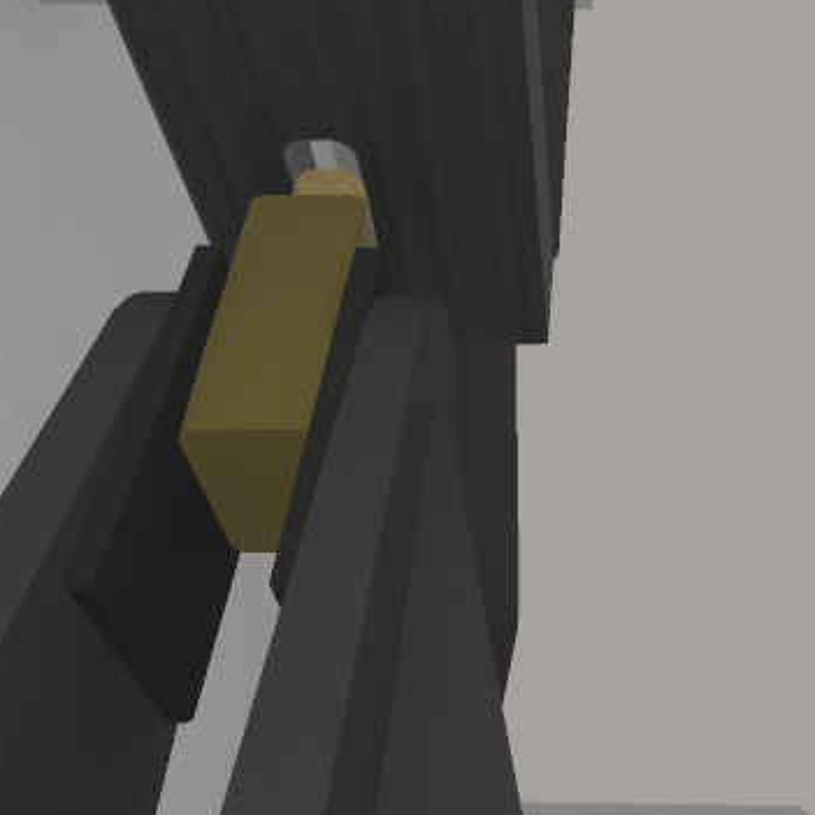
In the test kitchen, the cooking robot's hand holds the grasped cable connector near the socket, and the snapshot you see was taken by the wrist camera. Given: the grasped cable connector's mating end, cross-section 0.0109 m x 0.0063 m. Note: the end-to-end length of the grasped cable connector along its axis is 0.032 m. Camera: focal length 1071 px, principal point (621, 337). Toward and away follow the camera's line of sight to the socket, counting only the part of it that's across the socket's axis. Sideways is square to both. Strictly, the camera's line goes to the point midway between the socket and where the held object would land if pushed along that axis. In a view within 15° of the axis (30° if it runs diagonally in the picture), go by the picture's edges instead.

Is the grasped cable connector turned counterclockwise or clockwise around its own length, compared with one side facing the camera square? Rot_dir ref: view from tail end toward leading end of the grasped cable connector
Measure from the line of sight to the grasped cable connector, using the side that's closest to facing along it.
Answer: counterclockwise

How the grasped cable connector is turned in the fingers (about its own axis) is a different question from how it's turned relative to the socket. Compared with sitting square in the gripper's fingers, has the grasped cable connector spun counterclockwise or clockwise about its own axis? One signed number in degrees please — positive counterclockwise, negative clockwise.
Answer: 0

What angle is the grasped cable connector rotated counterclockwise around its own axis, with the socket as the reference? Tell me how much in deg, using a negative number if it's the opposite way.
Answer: 0

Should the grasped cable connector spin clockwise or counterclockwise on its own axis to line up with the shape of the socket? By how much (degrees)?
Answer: 0°

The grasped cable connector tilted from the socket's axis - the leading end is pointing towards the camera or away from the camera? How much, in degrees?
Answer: away, 4°

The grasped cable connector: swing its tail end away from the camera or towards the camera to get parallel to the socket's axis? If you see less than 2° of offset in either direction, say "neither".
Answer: away

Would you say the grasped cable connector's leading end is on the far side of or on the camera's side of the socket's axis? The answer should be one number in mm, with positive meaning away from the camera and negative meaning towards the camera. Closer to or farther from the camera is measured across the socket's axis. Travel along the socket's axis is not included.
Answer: 2.5

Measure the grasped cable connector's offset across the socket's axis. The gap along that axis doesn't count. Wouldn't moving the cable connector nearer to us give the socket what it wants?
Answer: Yes

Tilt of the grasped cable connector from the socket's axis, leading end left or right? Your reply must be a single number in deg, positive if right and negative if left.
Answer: -1
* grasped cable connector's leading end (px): (338, 213)
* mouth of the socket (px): (329, 186)
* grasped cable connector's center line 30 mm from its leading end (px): (277, 475)
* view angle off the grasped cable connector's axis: 43°
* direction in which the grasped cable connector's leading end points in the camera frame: [-0.02, -0.74, 0.67]
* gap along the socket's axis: 0.7 mm
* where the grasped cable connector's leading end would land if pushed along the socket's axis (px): (339, 207)
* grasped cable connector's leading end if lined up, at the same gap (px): (327, 191)
